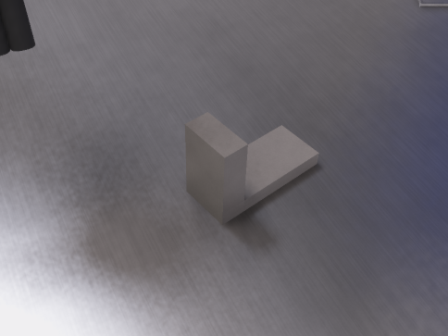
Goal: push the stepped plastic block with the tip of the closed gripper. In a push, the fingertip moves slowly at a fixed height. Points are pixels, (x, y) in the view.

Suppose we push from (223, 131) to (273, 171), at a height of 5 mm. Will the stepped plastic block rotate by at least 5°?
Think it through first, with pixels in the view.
In the view, it goes mostly right.
The center of mass is at (236, 167). Projected to the push's height, it's at (235, 183).
The push's line passes above the center of mass.
Pushing right, above the center of mass, turns it clockwise.
Answer: Yes.
